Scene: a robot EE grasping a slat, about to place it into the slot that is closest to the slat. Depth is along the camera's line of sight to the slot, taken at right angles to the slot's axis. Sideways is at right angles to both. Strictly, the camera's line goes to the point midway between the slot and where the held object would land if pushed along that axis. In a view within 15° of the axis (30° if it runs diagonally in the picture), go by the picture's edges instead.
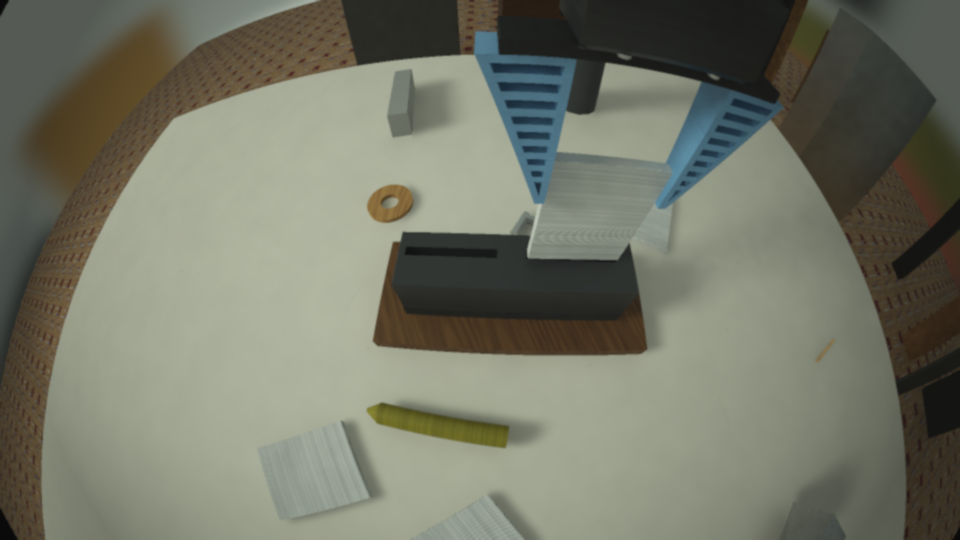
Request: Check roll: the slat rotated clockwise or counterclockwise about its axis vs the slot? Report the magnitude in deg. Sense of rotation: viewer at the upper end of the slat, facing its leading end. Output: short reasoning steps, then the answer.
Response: Across its leading end, its midline runs from (527, 254) to (616, 256)
Matched to the slot, that would run from (527, 252) to (616, 258)
So it's rolled about 3° counterclockwise
So: counterclockwise, 3 deg
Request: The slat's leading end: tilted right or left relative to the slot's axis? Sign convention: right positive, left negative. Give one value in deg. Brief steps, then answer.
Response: Leading end at (573, 255)
50 mm back along its center line: (596, 205)
If it were straight, that would be at (592, 204)
The difference has a component of 4.2 px right
At about 1.91 px/mm, that's 4.2 / 1.91 = 2.2 mm
Its upper end leans asin(2.2 / 50) = 3° that way, so its leading end points left
So: -3
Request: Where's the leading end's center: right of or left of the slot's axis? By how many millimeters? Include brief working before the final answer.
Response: Leading end at (573, 255), slot at (572, 256)
Gap along the axis ≈ 4.1 mm
Pushed straight in, it lands at (572, 258)
Its miss has a component of 1.1 px right
Scale that way ≈ 1.53 px/mm
Offset = 1.1 / 1.53 = 0.7 mm
So: right, 0.7 mm
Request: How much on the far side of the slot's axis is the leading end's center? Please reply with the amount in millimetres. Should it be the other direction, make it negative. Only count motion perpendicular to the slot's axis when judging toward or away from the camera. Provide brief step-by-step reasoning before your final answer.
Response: Leading end at (573, 255), slot at (572, 256)
Gap along the axis ≈ 4.1 mm
Pushed straight in, it lands at (572, 258)
Its miss has a component of 1.9 px toward the camera
Scale that way ≈ 1.27 px/mm
Offset = 1.9 / 1.27 = 1.5 mm
So: -1.5
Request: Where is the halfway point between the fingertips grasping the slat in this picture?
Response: (601, 197)
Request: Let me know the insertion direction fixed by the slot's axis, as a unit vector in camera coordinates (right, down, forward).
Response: [0.01, 0.51, 0.86]
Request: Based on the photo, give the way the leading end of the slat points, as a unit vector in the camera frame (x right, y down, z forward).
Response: [-0.03, 0.50, 0.86]
